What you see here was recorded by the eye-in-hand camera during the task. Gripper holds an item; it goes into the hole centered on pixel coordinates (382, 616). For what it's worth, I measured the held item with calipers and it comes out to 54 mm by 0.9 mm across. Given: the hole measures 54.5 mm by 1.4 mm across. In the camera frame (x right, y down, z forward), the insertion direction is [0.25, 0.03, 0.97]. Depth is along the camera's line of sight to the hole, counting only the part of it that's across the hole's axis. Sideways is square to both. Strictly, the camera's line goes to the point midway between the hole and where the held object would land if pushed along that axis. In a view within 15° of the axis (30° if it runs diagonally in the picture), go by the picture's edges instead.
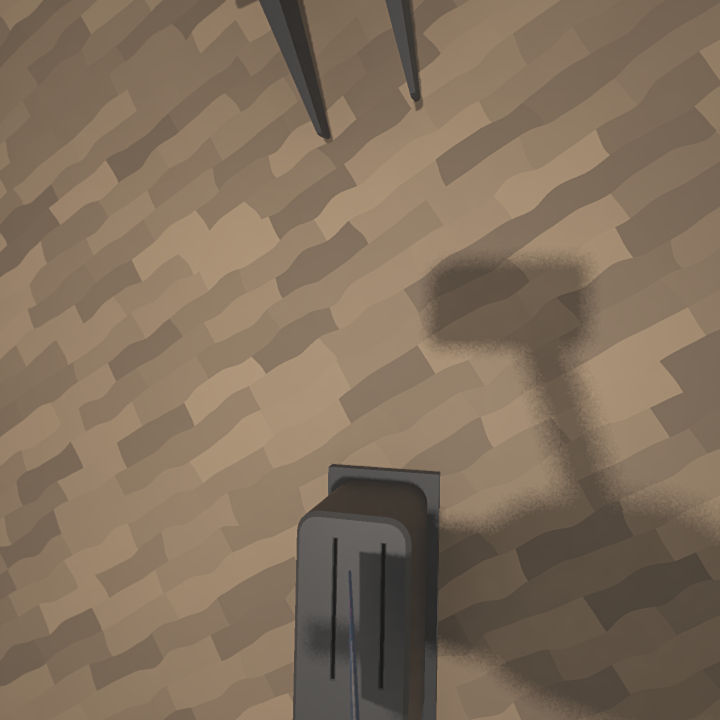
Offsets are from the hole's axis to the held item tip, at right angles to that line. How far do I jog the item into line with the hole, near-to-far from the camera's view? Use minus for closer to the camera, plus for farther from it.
-6.3 mm

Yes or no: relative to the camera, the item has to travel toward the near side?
Yes

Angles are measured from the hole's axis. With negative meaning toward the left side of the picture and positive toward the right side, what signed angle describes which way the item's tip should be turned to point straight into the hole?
+16°

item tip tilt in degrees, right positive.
-16

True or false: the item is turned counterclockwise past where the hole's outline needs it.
True

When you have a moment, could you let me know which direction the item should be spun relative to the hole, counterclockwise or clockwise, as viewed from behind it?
Clockwise

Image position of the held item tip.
(350, 648)

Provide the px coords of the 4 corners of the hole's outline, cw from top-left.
(381, 546), (385, 546), (382, 686), (379, 686)

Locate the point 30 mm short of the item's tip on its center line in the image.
(353, 710)

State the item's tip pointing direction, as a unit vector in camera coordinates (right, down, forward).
[-0.04, 0.03, 1.00]

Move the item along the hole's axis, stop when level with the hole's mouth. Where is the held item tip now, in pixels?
(362, 623)
